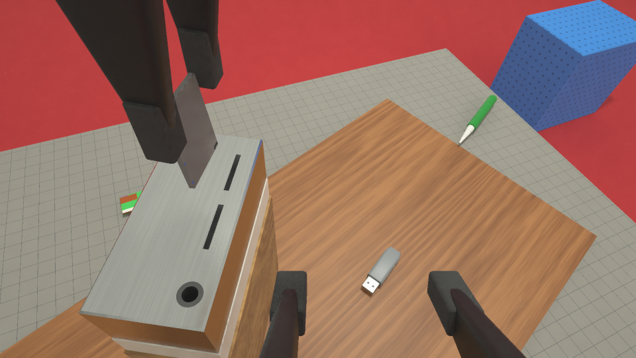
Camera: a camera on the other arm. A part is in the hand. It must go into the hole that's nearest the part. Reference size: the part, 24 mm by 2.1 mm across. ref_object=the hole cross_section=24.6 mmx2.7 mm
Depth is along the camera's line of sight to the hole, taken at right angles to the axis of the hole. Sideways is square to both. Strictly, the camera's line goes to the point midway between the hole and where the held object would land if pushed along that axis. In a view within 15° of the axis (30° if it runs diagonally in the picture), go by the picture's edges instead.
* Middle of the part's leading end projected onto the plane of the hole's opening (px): (223, 226)

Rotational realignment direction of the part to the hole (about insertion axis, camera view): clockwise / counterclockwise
counterclockwise

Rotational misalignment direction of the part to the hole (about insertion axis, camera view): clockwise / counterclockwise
clockwise
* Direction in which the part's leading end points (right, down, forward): [0.06, 0.69, 0.72]
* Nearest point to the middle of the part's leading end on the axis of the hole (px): (192, 164)
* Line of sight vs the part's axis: 49°

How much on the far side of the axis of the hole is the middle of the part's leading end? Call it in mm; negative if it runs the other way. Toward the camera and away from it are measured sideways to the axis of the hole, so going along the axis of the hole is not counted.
-2.2

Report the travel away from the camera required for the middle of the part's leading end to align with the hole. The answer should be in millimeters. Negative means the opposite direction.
+2.2
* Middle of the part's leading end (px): (204, 165)
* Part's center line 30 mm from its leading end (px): (178, 98)

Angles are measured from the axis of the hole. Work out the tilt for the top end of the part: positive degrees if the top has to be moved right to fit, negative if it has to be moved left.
+3°
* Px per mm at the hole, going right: 2.2

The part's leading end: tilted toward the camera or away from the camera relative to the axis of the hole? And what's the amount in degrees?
Toward, 8°

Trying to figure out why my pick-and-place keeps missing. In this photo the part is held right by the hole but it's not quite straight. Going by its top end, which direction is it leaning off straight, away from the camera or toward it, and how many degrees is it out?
Away from the camera, 8°
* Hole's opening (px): (213, 225)
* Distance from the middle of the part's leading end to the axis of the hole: 4.6 mm
